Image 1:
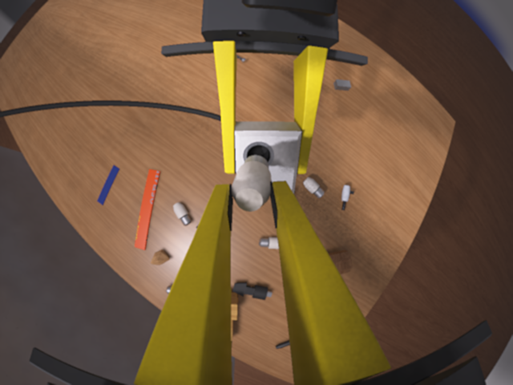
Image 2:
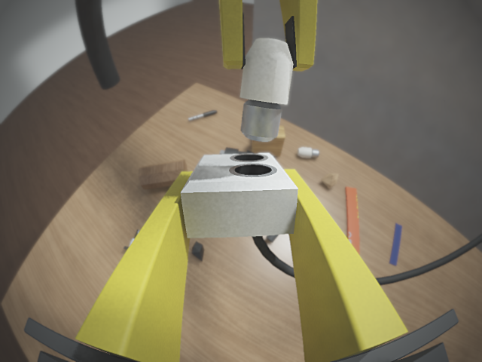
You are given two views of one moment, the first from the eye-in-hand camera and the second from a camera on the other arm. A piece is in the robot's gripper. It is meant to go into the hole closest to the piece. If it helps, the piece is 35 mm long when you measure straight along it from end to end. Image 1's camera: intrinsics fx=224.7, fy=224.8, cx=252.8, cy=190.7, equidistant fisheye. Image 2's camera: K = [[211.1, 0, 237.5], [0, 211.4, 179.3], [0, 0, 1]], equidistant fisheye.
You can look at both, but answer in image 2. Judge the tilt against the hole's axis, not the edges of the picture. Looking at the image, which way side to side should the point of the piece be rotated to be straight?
Right

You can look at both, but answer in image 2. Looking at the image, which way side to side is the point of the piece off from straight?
Left

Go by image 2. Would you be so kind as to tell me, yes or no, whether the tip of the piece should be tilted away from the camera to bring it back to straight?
No

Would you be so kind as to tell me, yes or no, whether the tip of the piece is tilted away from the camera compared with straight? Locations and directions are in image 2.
Yes

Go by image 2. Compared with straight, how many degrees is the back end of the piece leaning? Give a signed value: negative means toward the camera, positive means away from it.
-5°

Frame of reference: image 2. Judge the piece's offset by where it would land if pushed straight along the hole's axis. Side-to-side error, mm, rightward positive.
2.0 mm

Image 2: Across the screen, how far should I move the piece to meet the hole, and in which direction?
2.0 mm to the left
